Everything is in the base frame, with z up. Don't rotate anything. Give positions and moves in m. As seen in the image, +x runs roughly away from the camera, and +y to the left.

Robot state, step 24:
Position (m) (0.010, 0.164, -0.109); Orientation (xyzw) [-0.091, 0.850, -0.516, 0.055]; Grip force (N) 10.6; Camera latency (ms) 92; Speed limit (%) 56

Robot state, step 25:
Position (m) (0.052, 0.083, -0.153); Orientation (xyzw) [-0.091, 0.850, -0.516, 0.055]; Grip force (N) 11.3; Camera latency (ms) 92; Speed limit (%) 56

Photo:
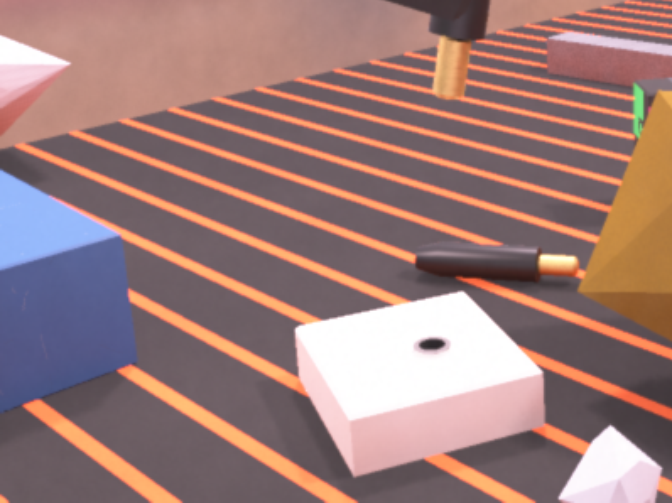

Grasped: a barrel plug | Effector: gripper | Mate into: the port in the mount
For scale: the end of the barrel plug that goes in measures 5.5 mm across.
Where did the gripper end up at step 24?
(0.010, 0.164, -0.109)

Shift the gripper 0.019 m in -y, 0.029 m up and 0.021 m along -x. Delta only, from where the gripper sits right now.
(-0.021, -0.019, 0.029)
